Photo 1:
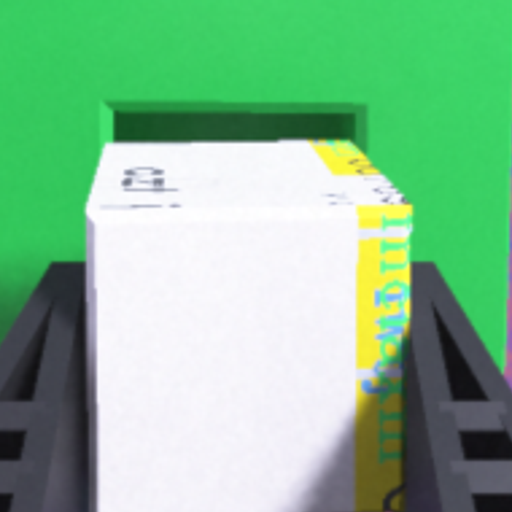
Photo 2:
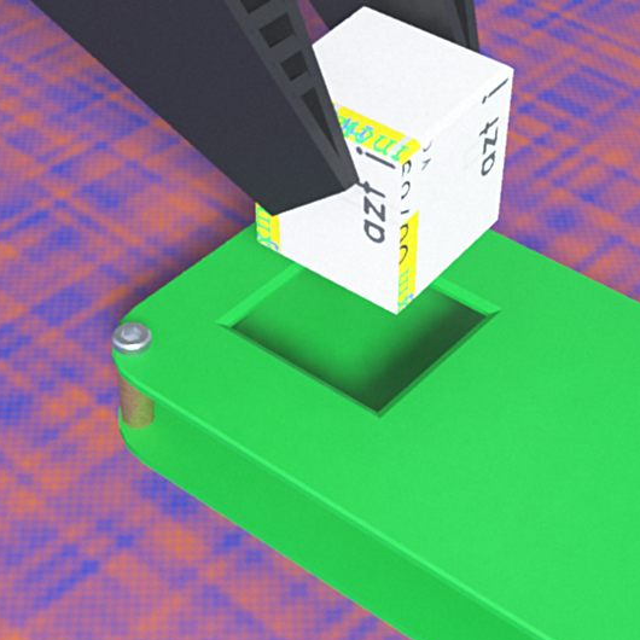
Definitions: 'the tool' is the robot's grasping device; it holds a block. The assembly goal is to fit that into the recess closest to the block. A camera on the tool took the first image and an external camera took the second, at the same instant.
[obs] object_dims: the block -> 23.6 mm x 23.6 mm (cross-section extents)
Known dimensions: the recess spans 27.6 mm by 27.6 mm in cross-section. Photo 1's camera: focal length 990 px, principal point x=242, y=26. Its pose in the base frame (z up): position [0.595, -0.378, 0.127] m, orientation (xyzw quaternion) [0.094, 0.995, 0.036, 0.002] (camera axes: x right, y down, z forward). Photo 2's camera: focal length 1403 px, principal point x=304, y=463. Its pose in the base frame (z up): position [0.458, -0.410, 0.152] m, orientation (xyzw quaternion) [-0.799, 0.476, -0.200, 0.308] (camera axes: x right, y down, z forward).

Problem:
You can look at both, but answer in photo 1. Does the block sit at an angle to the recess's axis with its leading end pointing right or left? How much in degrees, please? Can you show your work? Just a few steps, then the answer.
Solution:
Leading end at x=228, y=259
20 mm back along its center line: x=244, y=339
If it were straight, that would be at x=225, y=338
The difference has a component of 19.7 px right
At about 12.8 px/mm, that's 19.7 / 12.8 = 1.5 mm
Its back end leans asin(1.5 / 20) = 4° that way, so its leading end points left
Answer: 4° left

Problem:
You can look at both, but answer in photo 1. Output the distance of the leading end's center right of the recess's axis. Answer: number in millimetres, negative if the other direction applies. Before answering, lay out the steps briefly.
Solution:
Leading end at x=228, y=259, recess at x=232, y=233
Gap along the axis ≈ 15.6 mm
Pushed straight in, it lands at x=229, y=218
Its miss has a component of 3.6 px left
Scale that way ≈ 8.78 px/mm
Offset = 3.6 / 8.78 = 0.4 mm
Answer: -0.4

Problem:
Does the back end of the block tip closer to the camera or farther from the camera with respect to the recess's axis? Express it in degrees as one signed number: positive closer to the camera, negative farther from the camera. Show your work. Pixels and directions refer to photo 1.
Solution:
If it were straight, the block would be seen about 17° from end-on
It's seen about 18° from end-on
Its back end leans 18 - 17 = 1° farther from the camera, so its leading end points closer to the camera
Answer: -1

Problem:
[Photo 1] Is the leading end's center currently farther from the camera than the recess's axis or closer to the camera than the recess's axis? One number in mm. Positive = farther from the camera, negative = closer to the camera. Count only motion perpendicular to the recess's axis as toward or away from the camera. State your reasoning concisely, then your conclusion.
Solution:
Photo 1: leading end at x=228, y=259, recess at x=232, y=233
Photo 2: leading end at x=378, y=234, recess at x=360, y=315
Let g be the gap along the axis, d the offset away from photo 1's camera, and s the offset to the right in photo 1
s ≈ -0.4 mm
In photo 1 it looks 2.6 mm out along the axis: 0.27 g + 0.96 d + 0.01 s = 2.6
In photo 2 it looks 11.3 mm out along the axis: 0.76 g + 0.39 d - 0.53 s = 11.3
Solving: g = 15.4 mm, d = -1.6 mm
Answer: -1.6
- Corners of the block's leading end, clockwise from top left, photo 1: x=113, y=150, x=340, y=147, x=338, y=365, x=116, y=372
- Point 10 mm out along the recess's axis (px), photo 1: x=232, y=260
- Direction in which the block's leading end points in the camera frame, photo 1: [-0.08, -0.08, 0.99]
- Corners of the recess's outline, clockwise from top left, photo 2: x=227, y=321, x=344, y=233, x=490, y=309, x=378, y=408
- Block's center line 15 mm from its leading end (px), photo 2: x=380, y=146
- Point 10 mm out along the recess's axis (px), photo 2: x=364, y=262
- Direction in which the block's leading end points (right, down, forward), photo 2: [0.02, 0.64, 0.77]
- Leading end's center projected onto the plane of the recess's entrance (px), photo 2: x=371, y=319
